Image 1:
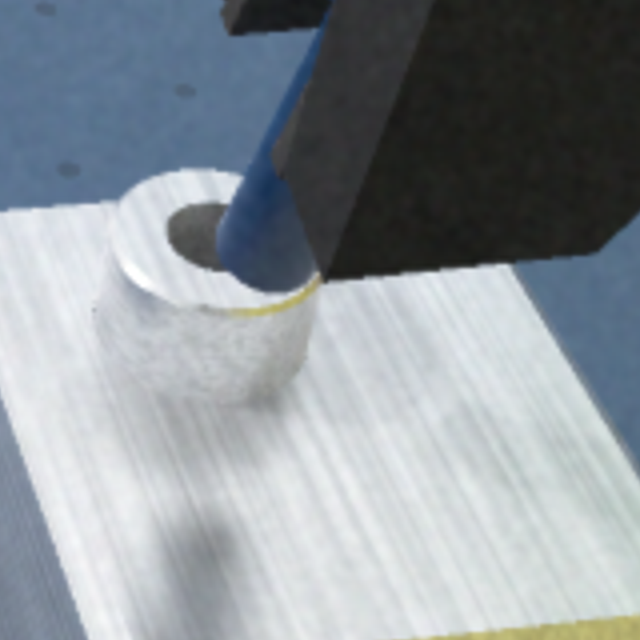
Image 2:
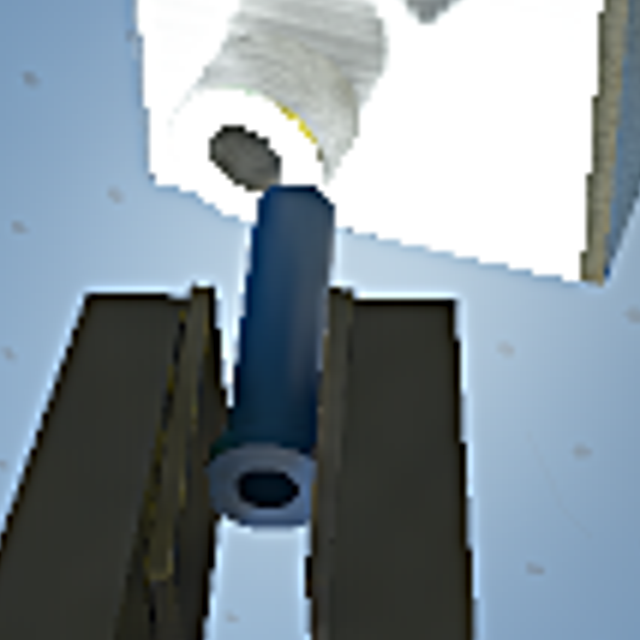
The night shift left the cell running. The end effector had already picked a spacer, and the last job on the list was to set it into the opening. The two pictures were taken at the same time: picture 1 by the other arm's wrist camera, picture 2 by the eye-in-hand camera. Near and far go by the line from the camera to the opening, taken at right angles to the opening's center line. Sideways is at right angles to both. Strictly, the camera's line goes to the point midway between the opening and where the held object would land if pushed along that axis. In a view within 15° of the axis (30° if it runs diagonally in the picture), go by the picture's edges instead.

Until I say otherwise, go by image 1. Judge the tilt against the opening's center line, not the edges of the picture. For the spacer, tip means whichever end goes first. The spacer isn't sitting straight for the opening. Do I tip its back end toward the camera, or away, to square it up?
Away
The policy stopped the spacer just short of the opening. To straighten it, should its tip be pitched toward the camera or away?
Its tip should be pitched toward the camera.
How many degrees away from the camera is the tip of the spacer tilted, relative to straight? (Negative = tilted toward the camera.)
16°
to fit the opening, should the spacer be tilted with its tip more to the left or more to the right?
right
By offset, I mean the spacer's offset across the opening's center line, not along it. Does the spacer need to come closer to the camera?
No.
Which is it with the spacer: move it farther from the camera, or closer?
Move it farther from the camera, 5.8 mm.
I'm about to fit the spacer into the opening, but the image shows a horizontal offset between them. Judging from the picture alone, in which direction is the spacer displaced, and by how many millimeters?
Right, 3.1 mm.
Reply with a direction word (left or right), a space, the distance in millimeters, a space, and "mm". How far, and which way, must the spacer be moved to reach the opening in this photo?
left 3.1 mm
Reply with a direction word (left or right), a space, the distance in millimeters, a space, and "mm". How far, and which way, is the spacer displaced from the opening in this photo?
right 3.1 mm
